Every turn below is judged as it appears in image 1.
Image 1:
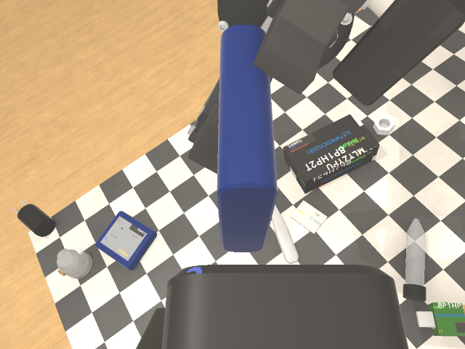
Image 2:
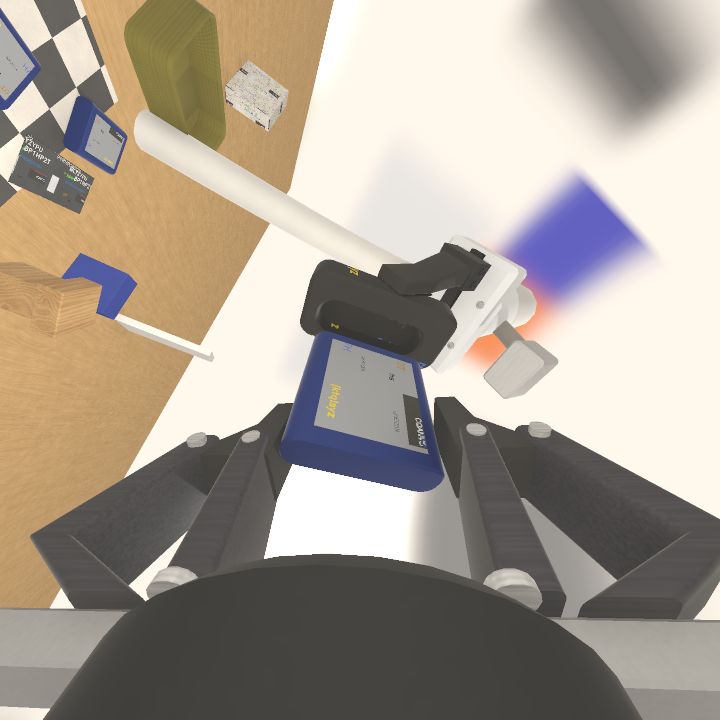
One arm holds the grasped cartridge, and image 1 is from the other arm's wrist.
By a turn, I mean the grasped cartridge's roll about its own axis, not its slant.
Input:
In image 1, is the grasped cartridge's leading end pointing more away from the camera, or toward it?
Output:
toward

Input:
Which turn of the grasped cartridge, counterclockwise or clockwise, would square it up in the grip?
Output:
clockwise

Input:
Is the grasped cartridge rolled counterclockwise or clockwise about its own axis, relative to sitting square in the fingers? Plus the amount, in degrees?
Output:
counterclockwise, 25°
